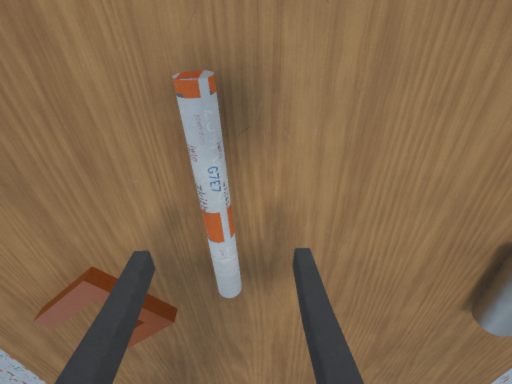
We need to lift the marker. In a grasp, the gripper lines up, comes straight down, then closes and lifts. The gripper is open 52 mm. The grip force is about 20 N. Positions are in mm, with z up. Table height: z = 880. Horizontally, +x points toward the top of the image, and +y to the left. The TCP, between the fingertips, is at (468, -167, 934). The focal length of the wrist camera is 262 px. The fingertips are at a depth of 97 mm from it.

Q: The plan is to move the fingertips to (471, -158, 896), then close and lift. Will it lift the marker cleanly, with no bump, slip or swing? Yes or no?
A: No
